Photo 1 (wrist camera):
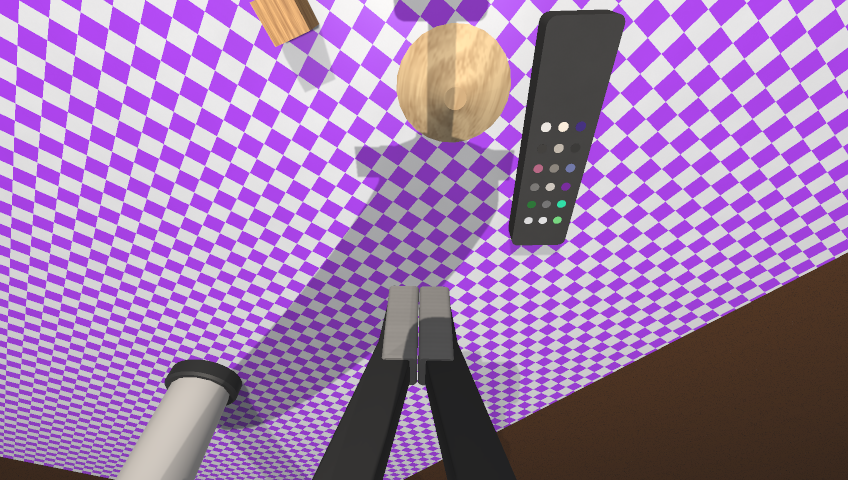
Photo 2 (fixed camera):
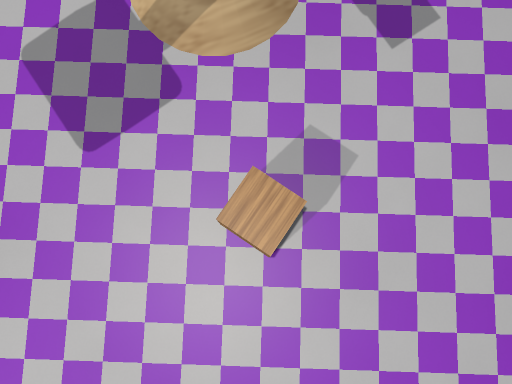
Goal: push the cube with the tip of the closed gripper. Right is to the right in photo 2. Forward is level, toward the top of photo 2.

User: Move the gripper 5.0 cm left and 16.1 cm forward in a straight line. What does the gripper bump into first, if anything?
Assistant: Nothing
